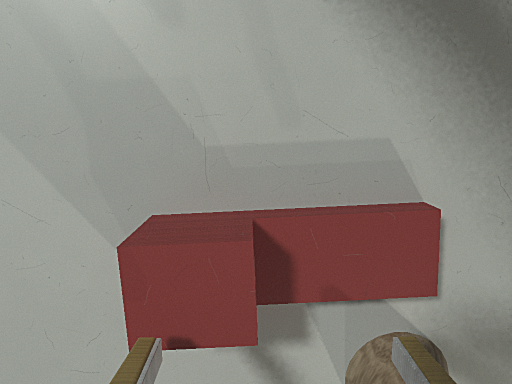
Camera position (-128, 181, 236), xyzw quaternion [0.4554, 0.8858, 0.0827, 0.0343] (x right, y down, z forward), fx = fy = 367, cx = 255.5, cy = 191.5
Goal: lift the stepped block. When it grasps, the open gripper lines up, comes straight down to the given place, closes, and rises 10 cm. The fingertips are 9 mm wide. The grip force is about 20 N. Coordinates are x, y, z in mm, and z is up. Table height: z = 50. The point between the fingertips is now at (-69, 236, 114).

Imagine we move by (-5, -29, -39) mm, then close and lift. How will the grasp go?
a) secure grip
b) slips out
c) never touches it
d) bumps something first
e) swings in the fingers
a

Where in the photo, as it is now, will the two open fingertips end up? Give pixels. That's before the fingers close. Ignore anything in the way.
(135, 258) and (318, 257)

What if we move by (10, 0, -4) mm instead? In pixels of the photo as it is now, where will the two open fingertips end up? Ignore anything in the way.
(149, 363) and (371, 362)

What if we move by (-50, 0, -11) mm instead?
(242, 232) and (464, 232)

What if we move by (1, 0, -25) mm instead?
(175, 315) and (369, 314)

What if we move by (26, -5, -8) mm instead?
(120, 379) and (332, 378)

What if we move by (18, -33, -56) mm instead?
(114, 276) and (278, 275)

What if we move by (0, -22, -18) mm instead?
(126, 293) and (332, 292)

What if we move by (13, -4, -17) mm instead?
(146, 342) and (349, 341)
